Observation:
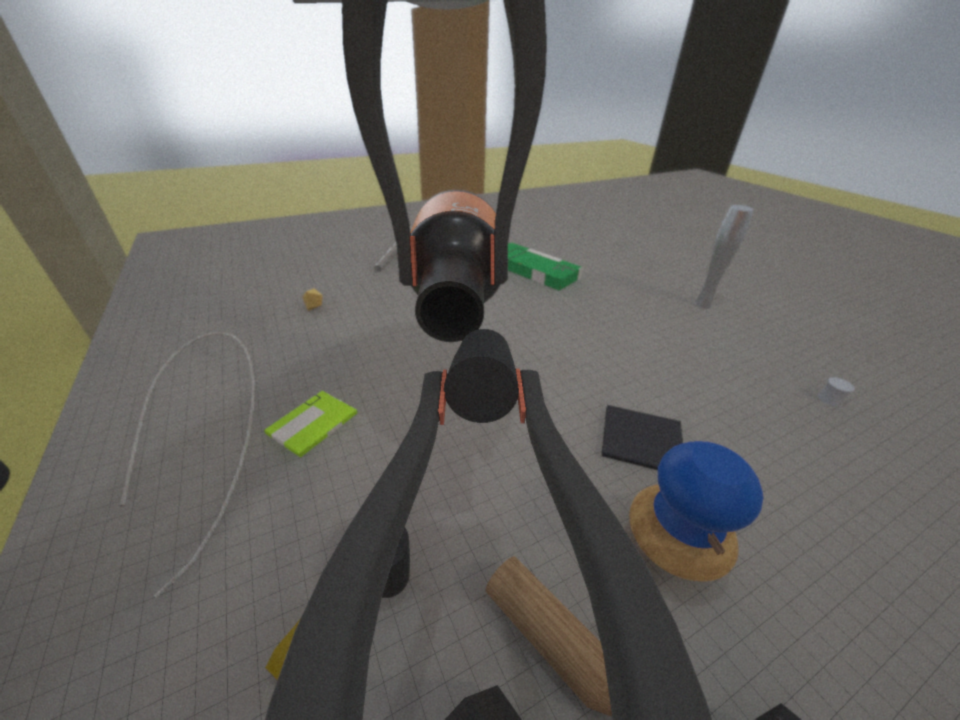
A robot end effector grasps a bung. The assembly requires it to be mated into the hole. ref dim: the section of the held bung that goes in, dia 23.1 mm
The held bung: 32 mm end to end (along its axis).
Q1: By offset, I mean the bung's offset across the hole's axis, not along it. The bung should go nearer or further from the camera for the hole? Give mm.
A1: Nearer, 11.8 mm.
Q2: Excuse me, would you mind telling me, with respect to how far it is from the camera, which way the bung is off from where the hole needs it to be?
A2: Too far from the camera
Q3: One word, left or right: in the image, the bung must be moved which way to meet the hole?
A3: left
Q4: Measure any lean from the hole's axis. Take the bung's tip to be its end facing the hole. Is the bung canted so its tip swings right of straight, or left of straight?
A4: Right
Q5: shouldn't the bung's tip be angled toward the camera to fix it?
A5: yes
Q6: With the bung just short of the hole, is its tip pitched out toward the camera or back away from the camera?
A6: Back away from the camera
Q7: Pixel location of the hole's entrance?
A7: (449, 313)
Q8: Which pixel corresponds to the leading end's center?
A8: (484, 352)
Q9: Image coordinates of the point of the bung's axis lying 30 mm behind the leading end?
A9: (481, 388)
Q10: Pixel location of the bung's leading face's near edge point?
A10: (486, 328)
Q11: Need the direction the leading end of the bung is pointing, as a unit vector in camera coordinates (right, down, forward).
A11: [0.05, -0.41, 0.91]
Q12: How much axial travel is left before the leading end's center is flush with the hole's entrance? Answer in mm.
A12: 9.6 mm
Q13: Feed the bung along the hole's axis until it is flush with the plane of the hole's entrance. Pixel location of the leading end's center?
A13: (484, 339)
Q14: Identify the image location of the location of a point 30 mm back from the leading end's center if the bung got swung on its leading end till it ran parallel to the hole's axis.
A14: (486, 402)
